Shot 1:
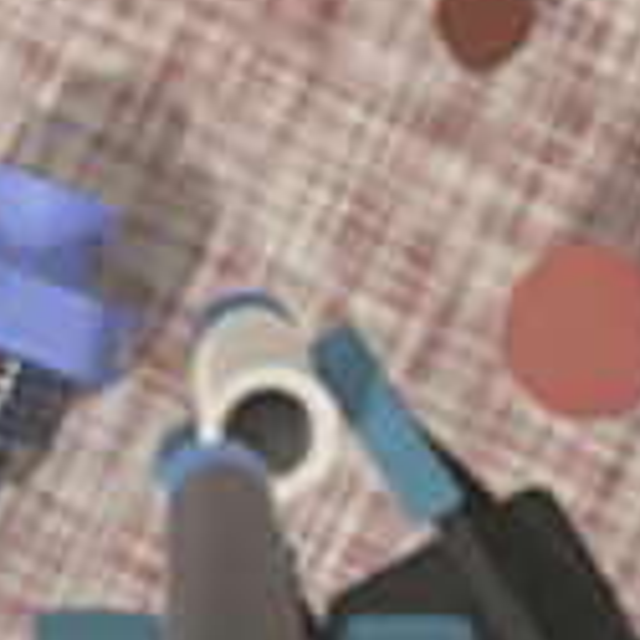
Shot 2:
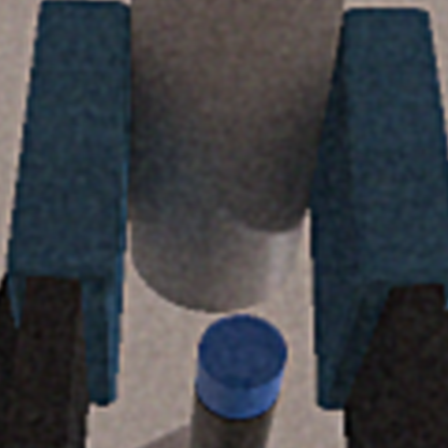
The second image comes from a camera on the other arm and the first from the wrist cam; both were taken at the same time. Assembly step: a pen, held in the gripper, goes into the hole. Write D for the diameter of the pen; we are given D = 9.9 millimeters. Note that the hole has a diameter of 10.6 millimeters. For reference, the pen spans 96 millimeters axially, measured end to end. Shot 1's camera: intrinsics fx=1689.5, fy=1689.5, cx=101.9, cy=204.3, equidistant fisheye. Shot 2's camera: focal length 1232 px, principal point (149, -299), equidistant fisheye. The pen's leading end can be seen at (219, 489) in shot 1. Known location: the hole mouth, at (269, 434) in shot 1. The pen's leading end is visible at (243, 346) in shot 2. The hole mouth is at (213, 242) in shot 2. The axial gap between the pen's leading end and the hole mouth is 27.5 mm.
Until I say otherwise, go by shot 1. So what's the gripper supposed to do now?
Move the pen 0.62 cm right and 0.07 cm down in the image. Then push it straight in.
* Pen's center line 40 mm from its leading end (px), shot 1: (231, 626)
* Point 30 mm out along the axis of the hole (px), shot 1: (286, 503)
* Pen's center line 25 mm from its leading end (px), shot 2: (228, 437)
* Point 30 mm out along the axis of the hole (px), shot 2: (198, 386)
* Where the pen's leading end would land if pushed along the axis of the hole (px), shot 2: (265, 208)
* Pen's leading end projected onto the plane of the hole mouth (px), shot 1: (214, 427)
